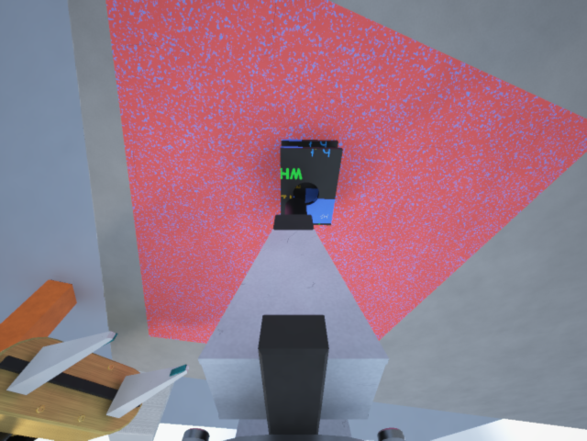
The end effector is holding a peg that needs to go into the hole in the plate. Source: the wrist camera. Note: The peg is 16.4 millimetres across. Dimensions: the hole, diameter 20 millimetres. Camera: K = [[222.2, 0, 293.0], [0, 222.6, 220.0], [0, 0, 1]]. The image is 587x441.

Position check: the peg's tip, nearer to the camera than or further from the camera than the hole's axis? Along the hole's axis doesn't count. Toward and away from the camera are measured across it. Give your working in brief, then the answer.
Tip at (295, 206), hole at (305, 194)
Gap along the axis ≈ 0.9 mm
Pushed straight in, it lands at (295, 205)
Its miss has a component of 10.5 px further from the camera
Scale that way ≈ 1.12 px/mm
Offset = 10.5 / 1.12 = 9.4 mm
=> Further
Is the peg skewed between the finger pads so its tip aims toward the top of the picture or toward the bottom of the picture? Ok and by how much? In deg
0 degrees
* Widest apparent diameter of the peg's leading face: 16 px
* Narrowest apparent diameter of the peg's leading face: 14 px
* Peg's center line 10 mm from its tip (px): (295, 212)
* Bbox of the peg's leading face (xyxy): [287, 199, 303, 213]
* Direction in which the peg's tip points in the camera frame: [0.00, -0.48, 0.88]
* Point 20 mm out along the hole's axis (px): (307, 208)
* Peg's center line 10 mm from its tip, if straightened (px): (296, 213)
